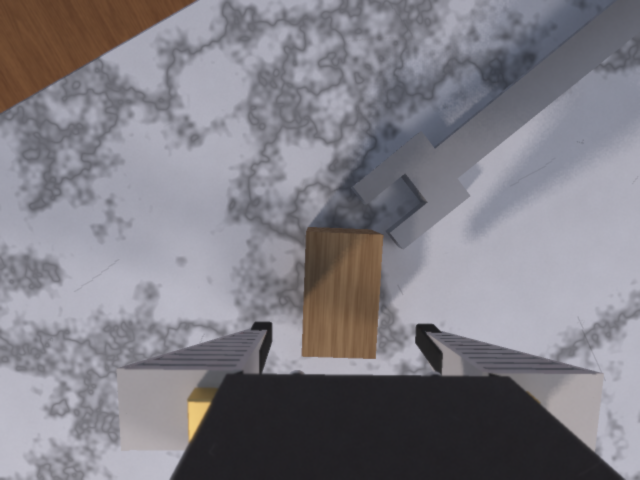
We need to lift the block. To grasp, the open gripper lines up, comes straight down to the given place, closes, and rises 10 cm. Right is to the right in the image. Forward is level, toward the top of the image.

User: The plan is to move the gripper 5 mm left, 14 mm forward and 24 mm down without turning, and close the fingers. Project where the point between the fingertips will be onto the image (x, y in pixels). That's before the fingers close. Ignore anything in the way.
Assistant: (330, 288)

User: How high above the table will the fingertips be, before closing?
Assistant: 12 mm

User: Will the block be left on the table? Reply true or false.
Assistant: false
